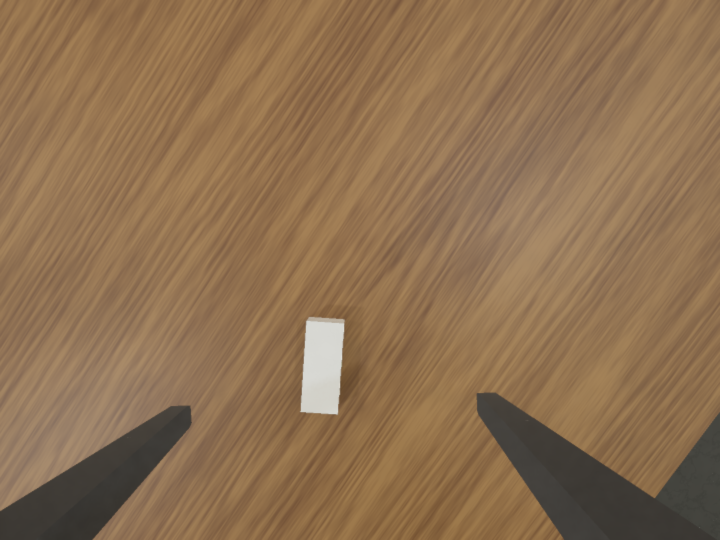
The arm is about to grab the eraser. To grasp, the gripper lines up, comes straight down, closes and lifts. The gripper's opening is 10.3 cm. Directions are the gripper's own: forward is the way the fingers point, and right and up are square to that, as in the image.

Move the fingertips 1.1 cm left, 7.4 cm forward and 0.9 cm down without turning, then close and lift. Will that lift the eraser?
Yes

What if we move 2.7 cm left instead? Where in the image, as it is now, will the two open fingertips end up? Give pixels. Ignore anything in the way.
(115, 417) and (402, 405)

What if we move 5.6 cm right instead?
(347, 407) and (630, 395)

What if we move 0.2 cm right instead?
(197, 413) and (482, 401)

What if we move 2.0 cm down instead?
(195, 468) and (477, 456)

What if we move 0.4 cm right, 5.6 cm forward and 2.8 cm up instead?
(246, 308) and (446, 300)

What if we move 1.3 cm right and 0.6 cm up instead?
(225, 397) and (511, 385)

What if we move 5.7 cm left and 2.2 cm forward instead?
(78, 395) and (323, 385)
